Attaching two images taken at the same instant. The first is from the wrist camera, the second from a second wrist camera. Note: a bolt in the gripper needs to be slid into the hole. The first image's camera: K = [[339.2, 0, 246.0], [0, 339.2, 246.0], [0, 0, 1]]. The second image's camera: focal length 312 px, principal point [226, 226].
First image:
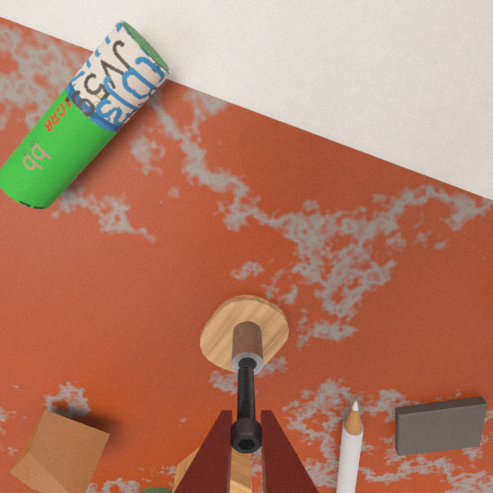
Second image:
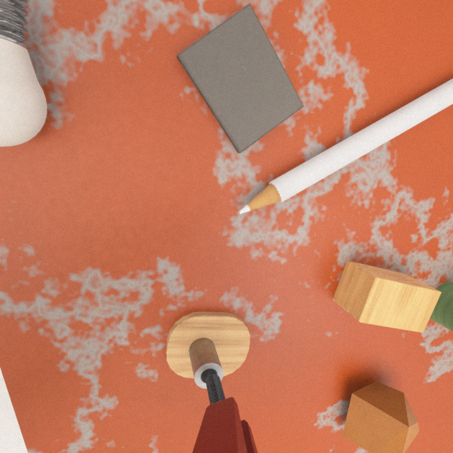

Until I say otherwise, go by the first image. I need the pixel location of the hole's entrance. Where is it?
[247, 364]

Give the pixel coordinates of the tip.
[245, 370]

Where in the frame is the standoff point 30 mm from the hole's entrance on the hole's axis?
[248, 462]

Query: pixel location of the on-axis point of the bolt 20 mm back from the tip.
[246, 430]

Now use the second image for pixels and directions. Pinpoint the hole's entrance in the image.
[209, 375]

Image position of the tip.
[212, 380]

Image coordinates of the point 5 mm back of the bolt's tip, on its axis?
[215, 391]

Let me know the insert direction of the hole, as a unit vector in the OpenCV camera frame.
[-0.24, -0.25, 0.94]

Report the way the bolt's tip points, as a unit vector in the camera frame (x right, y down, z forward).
[-0.21, -0.25, 0.94]

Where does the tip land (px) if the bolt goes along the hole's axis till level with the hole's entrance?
[211, 375]

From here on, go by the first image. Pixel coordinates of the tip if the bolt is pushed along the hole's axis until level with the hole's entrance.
[245, 366]

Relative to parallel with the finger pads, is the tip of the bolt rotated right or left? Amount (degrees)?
left, 1°

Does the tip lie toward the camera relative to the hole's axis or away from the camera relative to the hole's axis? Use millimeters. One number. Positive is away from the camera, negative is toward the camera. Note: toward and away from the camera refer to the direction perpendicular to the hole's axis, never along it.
0.7

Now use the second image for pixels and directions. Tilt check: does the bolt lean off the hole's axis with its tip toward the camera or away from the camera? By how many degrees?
0°
